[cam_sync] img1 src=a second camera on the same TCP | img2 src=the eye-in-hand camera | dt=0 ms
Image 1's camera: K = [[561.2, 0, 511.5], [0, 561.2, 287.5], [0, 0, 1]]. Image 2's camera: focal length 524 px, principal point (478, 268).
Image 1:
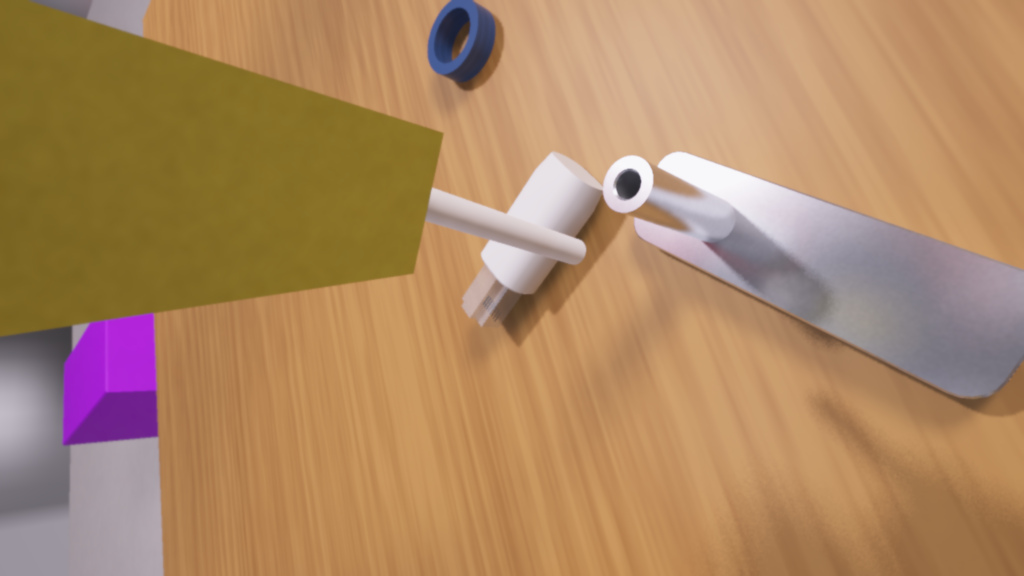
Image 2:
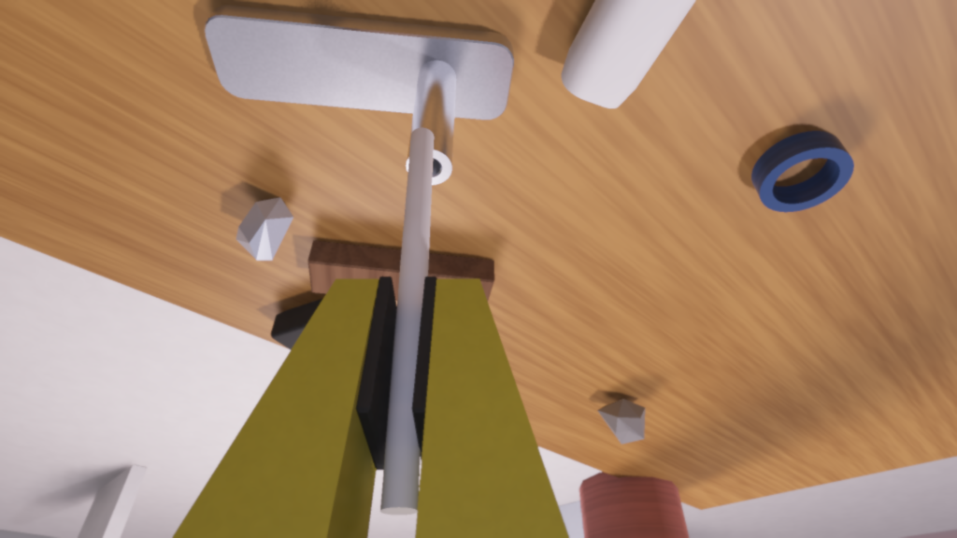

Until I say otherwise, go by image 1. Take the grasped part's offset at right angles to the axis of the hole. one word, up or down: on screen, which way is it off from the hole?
down

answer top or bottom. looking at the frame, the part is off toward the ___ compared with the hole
bottom

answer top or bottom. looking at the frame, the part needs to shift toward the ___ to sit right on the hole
top

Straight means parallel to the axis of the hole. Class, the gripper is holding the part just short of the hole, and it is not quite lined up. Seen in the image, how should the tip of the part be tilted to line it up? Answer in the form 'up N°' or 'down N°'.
up 3°
